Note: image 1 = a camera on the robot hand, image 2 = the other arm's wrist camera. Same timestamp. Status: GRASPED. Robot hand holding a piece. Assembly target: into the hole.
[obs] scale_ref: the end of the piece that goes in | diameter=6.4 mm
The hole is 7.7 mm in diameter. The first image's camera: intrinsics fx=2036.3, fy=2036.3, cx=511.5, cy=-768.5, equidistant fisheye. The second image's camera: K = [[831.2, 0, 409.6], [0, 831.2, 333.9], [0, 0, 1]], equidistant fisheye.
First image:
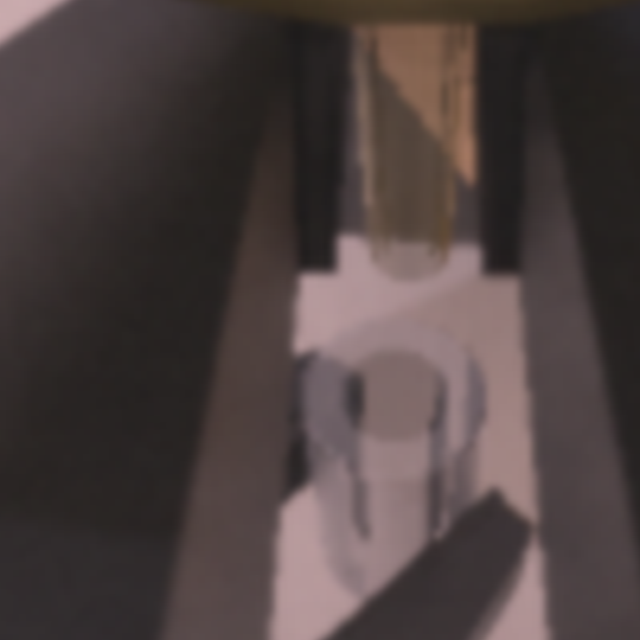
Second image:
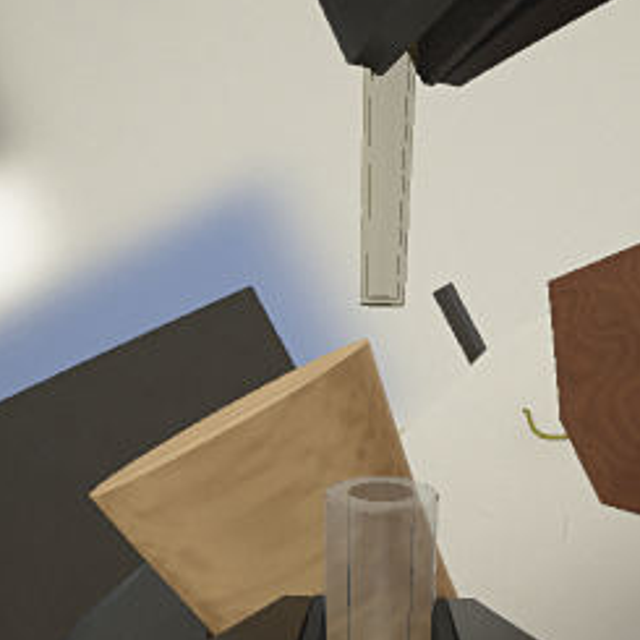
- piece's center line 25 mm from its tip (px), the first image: (410, 54)
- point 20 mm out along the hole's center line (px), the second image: (385, 322)
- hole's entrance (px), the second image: (381, 491)
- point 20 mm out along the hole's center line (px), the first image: (393, 282)
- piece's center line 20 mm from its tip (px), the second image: (387, 131)
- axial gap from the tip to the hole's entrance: 21.8 mm
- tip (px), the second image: (382, 305)
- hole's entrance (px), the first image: (394, 394)

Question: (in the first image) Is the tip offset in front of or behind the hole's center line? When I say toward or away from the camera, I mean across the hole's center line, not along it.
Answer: behind

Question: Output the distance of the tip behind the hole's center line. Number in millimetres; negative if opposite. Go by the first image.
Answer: 1.7
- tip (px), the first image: (409, 248)
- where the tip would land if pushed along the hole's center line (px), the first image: (409, 374)
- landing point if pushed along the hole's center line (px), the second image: (378, 486)

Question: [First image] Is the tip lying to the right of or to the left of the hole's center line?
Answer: right
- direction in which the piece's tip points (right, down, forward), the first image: [-0.04, 0.81, 0.58]
